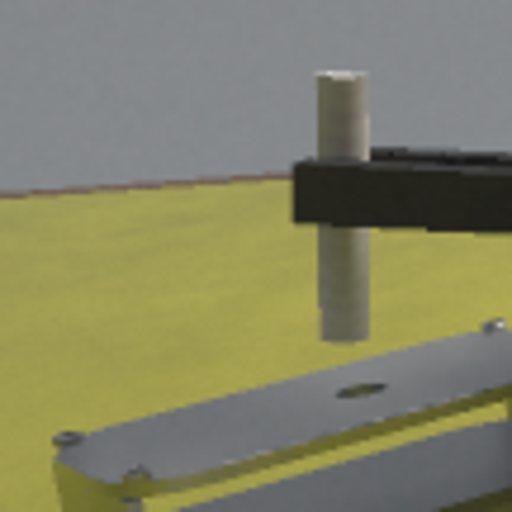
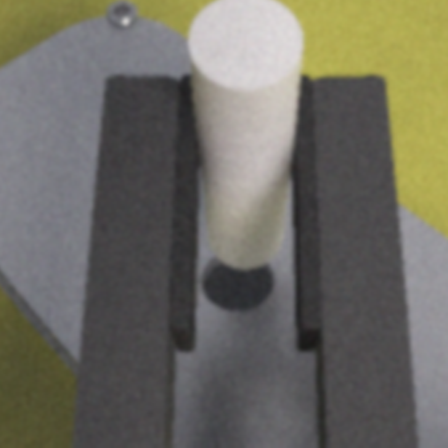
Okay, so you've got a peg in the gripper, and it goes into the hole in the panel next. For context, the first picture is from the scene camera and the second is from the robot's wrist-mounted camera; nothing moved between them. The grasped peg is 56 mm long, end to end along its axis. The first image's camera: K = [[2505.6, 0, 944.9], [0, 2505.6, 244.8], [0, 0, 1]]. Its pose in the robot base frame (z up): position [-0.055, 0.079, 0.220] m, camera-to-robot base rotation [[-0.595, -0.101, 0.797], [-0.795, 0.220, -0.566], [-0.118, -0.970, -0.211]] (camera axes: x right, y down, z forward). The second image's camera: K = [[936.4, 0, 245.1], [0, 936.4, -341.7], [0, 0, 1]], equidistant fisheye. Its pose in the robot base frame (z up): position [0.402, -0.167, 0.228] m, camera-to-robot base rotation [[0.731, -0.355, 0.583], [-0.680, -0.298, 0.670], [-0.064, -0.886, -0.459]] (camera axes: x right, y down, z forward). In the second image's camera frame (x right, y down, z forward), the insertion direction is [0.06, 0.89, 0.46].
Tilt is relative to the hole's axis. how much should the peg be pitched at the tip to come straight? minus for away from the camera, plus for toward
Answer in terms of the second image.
+9°

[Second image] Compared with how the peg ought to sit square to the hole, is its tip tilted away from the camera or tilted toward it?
Away from the camera

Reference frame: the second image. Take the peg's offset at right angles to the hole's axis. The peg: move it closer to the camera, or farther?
Closer

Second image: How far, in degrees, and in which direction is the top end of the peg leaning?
2° to the right

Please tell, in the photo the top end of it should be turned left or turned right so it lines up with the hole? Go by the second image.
left

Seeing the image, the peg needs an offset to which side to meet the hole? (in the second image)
The left

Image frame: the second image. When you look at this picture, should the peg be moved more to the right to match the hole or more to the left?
left
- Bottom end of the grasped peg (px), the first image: x=344, y=338
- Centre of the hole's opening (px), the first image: x=360, y=390
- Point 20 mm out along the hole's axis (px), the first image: x=344, y=299
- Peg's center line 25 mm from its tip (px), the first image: x=343, y=221
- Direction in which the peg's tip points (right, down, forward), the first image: [-0.03, 0.99, 0.17]
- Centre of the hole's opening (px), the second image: x=237, y=279
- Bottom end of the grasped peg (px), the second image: x=245, y=235
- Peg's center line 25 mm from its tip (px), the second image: x=245, y=168
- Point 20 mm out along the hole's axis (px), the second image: x=226, y=220
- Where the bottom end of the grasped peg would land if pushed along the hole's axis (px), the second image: x=250, y=267
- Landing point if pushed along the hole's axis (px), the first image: x=353, y=388

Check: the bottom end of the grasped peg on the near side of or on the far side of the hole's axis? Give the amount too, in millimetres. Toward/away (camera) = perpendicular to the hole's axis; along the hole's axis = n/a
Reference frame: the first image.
Far side, 2.6 mm

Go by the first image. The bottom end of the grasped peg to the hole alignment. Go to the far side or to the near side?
Near side

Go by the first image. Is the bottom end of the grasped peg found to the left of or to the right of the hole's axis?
Left
